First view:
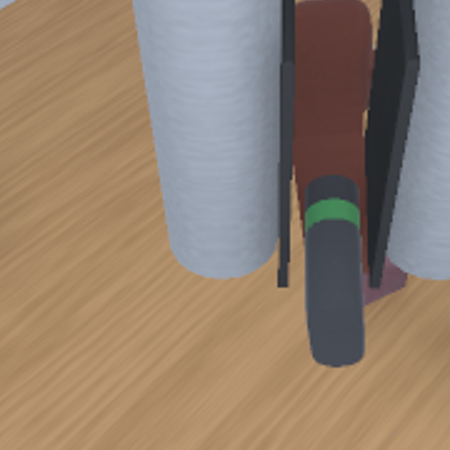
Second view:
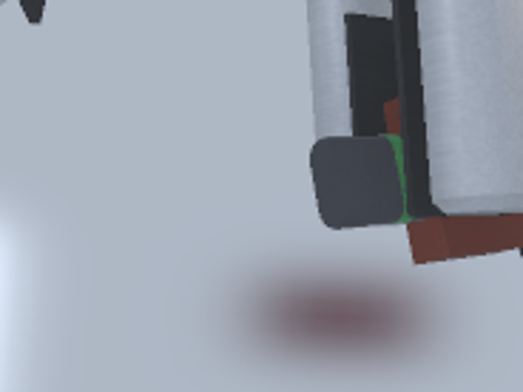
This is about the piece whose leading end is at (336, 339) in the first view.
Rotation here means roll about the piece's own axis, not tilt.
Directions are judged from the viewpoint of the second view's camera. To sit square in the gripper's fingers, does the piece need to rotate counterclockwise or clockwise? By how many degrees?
Clockwise, 7 degrees

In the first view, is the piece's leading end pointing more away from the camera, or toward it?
Toward

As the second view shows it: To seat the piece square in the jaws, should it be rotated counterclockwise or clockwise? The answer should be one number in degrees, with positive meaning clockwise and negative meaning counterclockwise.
7
